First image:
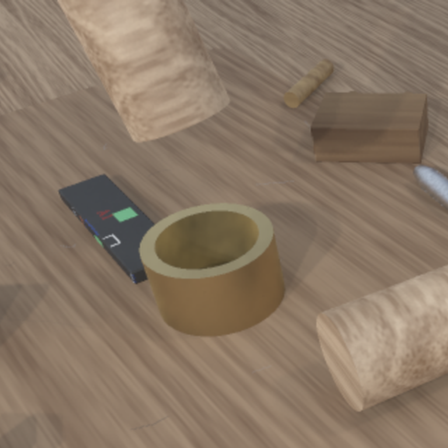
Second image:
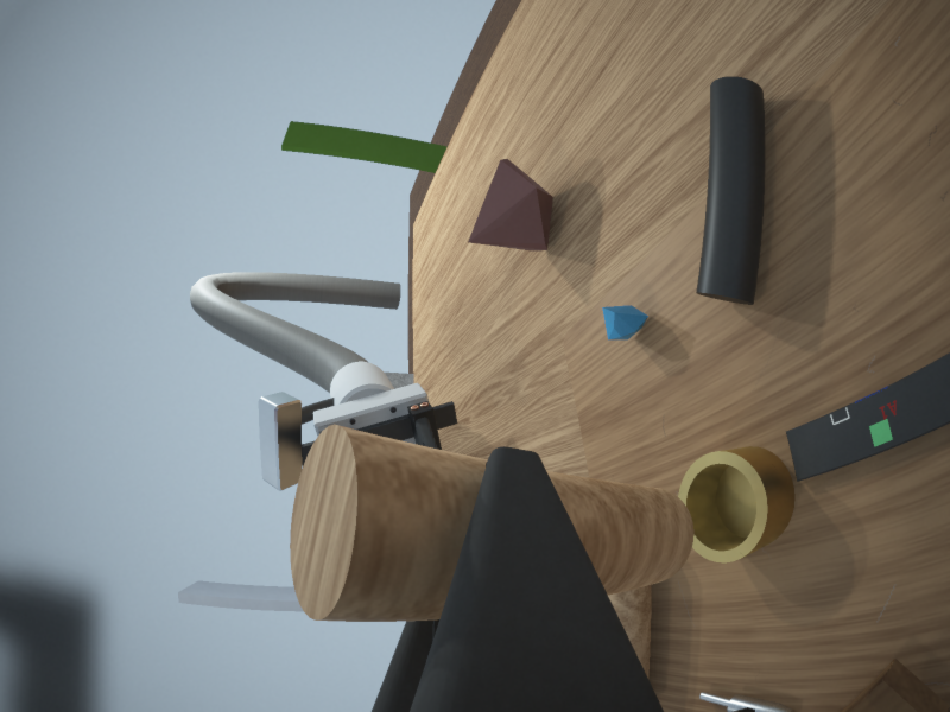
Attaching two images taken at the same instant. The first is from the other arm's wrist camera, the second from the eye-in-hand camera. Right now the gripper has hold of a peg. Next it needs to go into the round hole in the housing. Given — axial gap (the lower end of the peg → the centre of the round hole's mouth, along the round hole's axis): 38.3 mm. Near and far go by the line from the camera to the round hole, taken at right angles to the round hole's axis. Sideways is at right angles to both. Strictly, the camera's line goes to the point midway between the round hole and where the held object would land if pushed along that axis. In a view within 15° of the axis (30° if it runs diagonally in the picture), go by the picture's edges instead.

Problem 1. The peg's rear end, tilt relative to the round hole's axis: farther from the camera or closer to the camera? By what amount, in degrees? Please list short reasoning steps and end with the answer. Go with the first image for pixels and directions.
If it were straight, the peg would be seen about 65° from end-on
It's seen about 81° from end-on
Its rear end leans 81 - 65 = 16° farther from the camera, so its leading end points closer to the camera
=> 16° farther
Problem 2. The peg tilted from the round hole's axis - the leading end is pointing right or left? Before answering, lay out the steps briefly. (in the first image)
Leading end at [182, 119]
30 mm back along its center line: [126, 9]
If it were straight, that would be at [152, 9]
The difference has a component of 25.5 px left
At about 4.07 px/mm, that's 25.5 / 4.07 = 6.3 mm
Its rear end leans asin(6.3 / 30) = 12° that way, so its leading end points right
=> Right
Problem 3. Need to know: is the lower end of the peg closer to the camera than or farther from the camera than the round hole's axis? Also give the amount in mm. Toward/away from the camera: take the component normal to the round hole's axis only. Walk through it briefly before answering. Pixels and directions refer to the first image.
The first image: leading end at [182, 119], round hole at [207, 238]
The second image: leading end at [648, 535], round hole at [719, 507]
Let g be the gap along the axis, d the offset away from the first image's camera, and s the offset to the right in the first image
s ≈ 2.0 mm
In the first image it looks 33.2 mm out along the axis: 0.84 g + 0.54 d = 33.2
In the second image it looks 21.7 mm out along the axis: 0.59 g - 0.75 d + 0.31 s = 21.7
Solving: g = 38.2 mm, d = 2.0 mm
=> 2.0 mm farther
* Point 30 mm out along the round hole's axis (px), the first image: [183, 150]
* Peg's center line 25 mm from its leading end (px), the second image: [601, 538]
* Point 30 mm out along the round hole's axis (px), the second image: [664, 523]
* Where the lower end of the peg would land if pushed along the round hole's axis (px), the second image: [722, 514]
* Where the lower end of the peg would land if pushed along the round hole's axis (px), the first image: [212, 234]
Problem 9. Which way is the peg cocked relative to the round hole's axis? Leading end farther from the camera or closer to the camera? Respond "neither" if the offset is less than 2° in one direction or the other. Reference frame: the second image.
Farther
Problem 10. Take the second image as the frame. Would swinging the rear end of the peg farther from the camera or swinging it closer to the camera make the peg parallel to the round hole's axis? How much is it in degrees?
19° farther
